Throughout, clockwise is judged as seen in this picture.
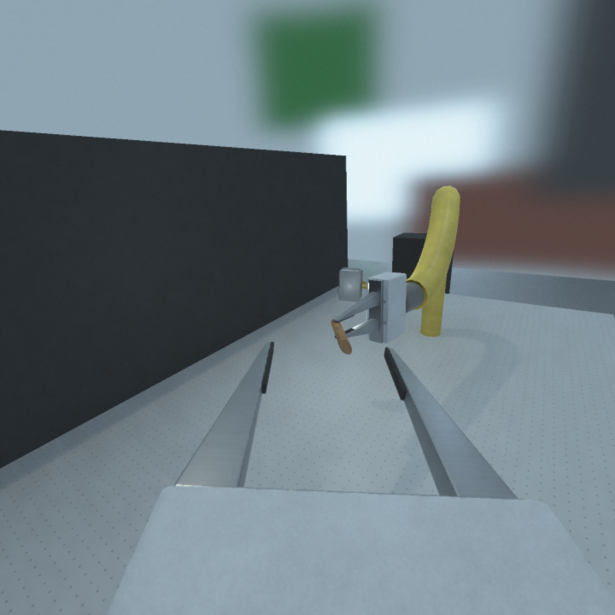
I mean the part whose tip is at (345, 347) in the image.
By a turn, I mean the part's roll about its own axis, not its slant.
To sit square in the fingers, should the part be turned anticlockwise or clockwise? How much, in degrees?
clockwise, 29 degrees
